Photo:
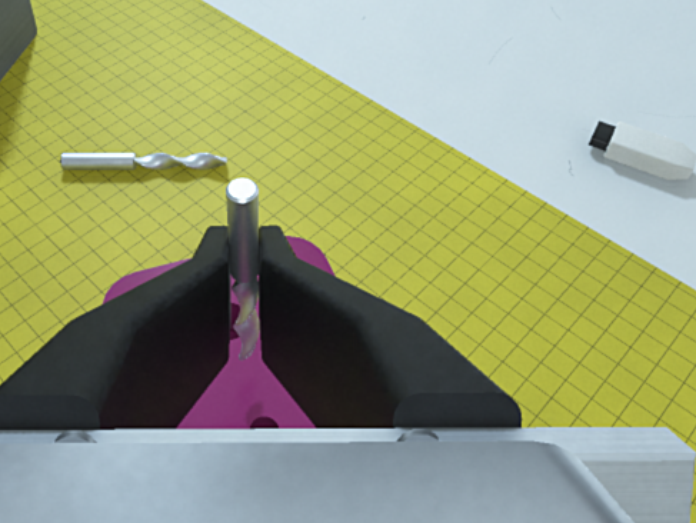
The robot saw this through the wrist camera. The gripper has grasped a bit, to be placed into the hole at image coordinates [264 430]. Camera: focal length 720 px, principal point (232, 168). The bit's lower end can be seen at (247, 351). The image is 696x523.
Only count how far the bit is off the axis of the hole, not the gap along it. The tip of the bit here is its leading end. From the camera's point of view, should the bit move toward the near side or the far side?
Toward the near side.

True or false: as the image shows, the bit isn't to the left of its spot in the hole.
False

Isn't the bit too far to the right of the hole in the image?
No

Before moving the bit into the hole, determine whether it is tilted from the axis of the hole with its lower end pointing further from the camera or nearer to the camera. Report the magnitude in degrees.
0°
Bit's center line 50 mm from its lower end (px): (243, 229)
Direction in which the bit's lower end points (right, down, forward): [0.03, 0.70, 0.71]
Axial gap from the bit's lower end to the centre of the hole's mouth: 10.1 mm
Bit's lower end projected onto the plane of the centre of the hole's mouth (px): (247, 370)
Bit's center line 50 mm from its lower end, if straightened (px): (246, 229)
